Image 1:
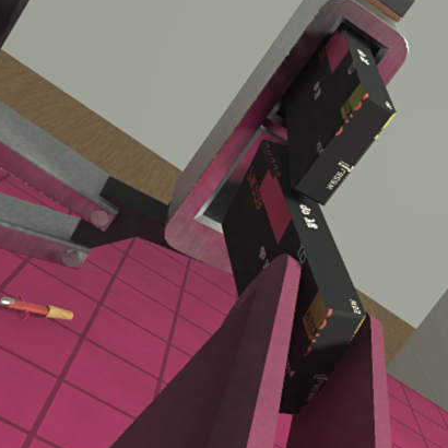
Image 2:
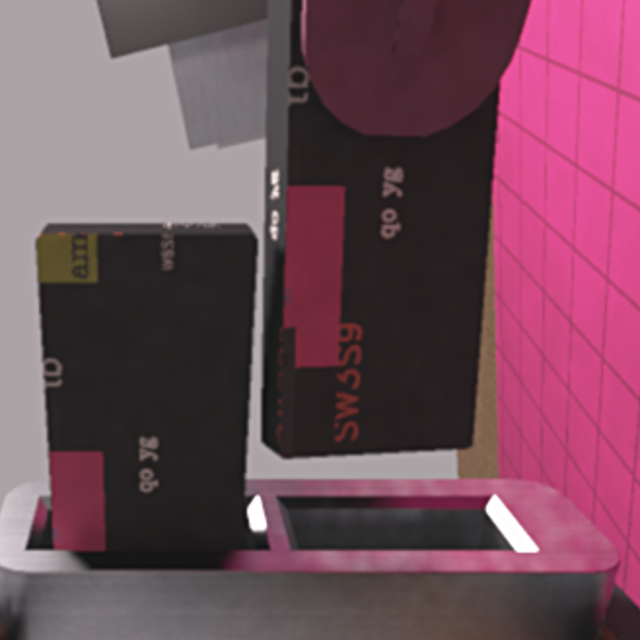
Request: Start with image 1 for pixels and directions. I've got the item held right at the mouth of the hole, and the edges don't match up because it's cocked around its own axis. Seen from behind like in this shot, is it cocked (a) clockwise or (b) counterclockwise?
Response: b
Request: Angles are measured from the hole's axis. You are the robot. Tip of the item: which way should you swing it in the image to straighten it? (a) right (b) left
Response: a
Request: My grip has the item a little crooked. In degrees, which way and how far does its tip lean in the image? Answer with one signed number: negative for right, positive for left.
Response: 11°
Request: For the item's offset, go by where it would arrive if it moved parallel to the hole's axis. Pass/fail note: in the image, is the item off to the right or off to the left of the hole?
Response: Off to the right
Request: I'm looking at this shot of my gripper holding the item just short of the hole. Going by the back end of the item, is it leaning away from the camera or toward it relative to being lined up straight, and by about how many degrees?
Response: Away from the camera, 6°
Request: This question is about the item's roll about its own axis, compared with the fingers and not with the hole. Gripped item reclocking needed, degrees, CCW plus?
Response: -15°
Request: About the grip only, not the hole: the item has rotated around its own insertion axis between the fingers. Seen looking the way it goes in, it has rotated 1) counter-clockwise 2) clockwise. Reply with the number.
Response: 1
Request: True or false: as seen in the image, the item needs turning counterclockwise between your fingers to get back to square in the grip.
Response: False
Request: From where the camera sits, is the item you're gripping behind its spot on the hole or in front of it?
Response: In front
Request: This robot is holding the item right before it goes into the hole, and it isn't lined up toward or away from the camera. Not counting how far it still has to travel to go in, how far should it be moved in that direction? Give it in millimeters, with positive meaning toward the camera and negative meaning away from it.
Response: -6.9 mm
